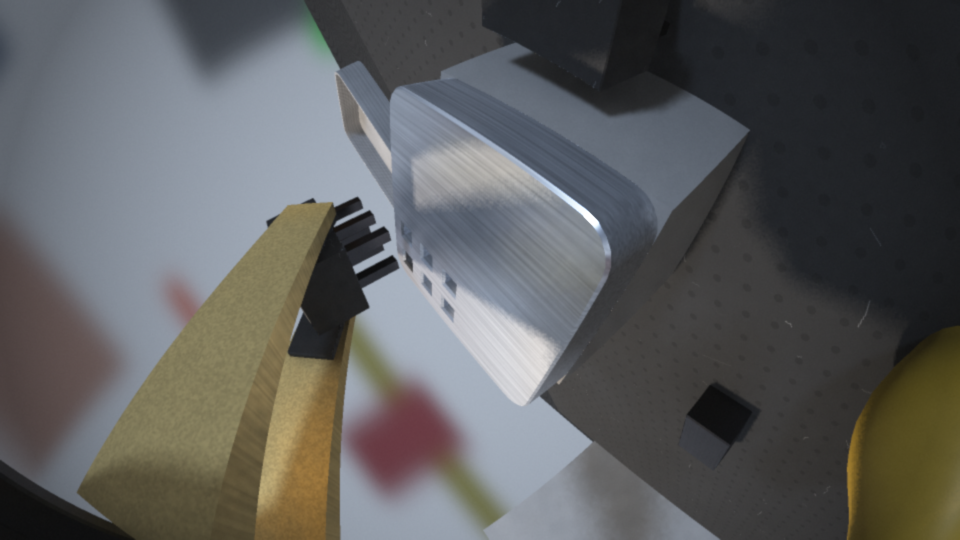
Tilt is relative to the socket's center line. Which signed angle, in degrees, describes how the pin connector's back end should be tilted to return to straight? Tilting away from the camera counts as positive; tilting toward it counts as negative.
-4.5°
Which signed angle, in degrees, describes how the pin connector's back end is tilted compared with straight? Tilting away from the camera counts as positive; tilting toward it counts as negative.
+4.5°
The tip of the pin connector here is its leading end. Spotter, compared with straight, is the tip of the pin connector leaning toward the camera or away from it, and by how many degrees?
Toward the camera, 4.5°
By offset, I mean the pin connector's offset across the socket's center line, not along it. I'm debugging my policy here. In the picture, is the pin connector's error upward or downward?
Upward
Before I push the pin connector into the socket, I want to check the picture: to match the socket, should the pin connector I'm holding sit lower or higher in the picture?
lower
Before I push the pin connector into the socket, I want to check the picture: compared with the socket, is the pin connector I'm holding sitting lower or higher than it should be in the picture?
higher
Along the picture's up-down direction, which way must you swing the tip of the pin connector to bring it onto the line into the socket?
Downward
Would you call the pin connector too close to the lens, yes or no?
No
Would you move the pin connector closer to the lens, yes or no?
Yes
